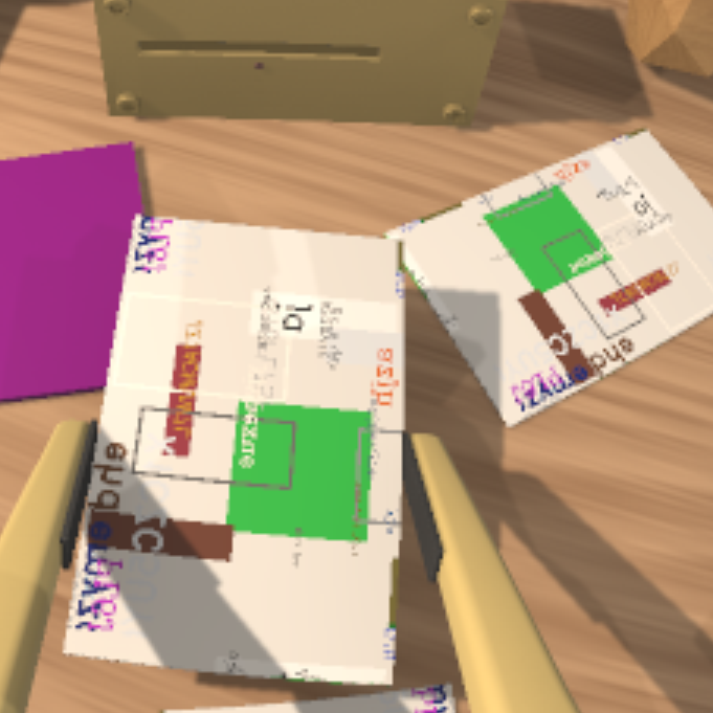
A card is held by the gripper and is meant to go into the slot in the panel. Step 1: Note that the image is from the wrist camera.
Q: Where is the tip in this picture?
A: (269, 228)
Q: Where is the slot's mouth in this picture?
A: (259, 49)
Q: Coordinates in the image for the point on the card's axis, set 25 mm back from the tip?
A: (260, 340)
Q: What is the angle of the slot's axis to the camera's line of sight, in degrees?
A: 43°
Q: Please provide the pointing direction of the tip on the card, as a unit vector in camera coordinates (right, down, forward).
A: [0.12, -0.85, 0.52]
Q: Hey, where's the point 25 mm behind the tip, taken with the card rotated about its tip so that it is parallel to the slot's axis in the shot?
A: (268, 338)
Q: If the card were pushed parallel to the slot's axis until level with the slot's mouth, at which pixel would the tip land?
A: (268, 51)
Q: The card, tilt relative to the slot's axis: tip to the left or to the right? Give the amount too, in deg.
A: right, 4°
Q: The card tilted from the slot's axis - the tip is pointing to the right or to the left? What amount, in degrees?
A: right, 4°
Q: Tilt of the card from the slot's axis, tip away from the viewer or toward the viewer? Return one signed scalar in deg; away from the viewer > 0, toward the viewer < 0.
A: -3
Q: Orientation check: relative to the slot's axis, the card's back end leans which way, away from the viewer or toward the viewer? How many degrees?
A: away, 3°
